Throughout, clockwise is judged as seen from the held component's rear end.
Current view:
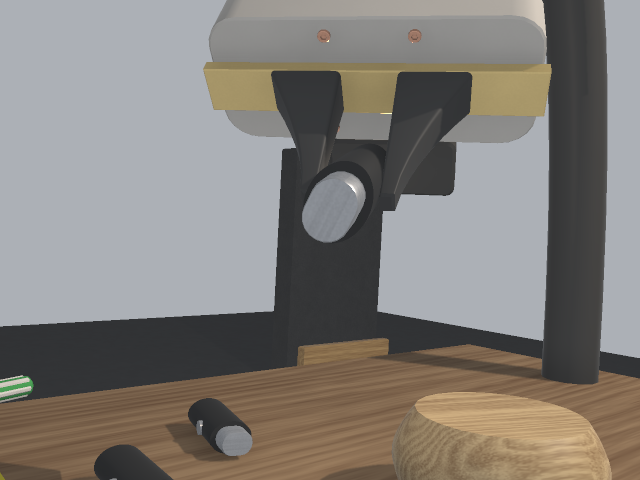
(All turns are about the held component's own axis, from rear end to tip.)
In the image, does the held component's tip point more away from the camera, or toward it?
Toward
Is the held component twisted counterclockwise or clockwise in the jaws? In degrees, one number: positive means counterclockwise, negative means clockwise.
26
